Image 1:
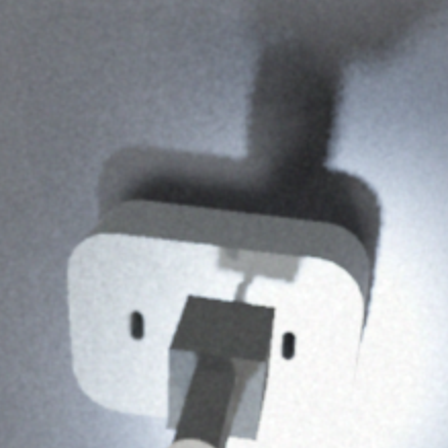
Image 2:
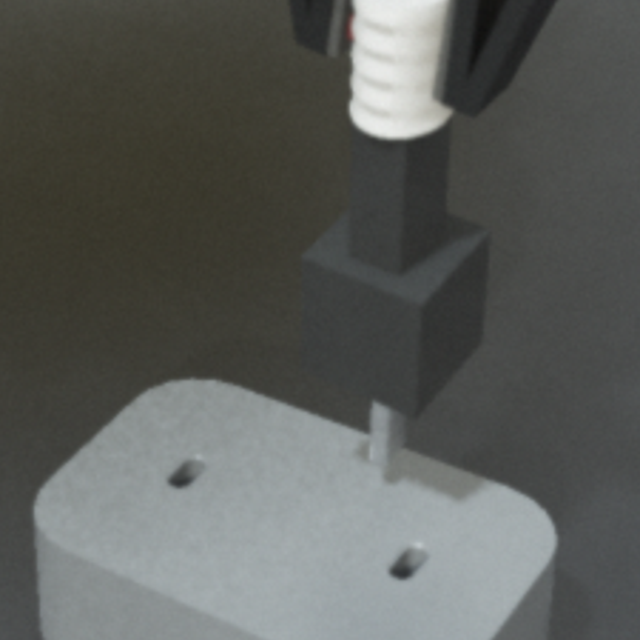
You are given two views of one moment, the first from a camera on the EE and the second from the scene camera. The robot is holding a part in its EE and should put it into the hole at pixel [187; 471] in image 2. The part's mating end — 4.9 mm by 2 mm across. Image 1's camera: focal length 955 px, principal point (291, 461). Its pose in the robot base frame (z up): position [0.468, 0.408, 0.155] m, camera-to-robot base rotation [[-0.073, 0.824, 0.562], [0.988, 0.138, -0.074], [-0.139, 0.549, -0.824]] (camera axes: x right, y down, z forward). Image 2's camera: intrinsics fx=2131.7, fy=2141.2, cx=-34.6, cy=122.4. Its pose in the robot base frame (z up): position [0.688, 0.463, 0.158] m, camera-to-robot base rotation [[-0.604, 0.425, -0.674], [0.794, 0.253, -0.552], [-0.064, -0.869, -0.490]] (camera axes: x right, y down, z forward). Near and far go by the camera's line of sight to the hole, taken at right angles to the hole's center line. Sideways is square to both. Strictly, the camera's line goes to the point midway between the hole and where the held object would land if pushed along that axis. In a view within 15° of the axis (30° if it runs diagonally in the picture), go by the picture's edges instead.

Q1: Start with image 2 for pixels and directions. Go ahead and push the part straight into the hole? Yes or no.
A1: No. Swing the part's tail end 6 degrees away from the camera, pivoting on its tip. Roll it 2 degrees counterclockwise, as seen from its tail end. Shift the part 20.3 mm left. Then guide it straight in.
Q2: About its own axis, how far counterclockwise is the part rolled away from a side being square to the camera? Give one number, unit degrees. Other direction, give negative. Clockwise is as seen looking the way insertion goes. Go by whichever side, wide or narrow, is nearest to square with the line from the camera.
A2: -28
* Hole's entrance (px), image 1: (136, 325)
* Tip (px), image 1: (241, 294)
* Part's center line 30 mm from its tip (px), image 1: (210, 409)
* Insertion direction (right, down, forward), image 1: [0.14, -0.55, 0.82]
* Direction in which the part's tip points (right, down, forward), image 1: [0.10, -0.63, 0.77]
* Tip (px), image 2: (387, 452)
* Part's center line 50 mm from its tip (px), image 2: (405, 40)
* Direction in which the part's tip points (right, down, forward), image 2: [0.08, 0.81, 0.58]
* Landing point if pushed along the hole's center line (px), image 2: (386, 480)
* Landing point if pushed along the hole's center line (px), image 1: (246, 285)
